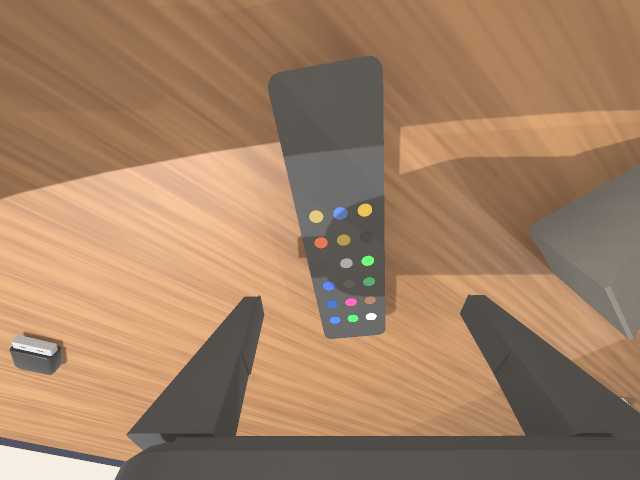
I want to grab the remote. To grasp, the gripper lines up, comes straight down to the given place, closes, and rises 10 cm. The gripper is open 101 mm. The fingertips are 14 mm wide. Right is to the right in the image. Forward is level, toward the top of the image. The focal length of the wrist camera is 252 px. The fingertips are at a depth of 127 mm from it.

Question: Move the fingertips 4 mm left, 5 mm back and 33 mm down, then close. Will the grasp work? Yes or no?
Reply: Yes

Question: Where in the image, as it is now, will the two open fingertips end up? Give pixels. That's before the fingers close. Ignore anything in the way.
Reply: (267, 270) and (430, 269)

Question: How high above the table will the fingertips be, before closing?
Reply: 8 mm
